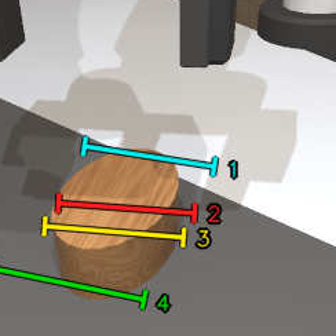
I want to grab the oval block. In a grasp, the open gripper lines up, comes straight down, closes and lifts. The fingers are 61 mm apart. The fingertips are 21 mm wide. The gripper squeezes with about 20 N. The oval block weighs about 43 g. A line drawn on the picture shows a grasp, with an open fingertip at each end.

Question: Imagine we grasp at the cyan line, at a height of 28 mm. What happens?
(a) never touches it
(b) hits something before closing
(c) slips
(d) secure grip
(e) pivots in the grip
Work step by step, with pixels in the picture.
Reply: Open fingertips: (84, 146) and (214, 166)
Way in: clear.
Between the pads: nothing. They close 4 mm short of it.
Answer: a
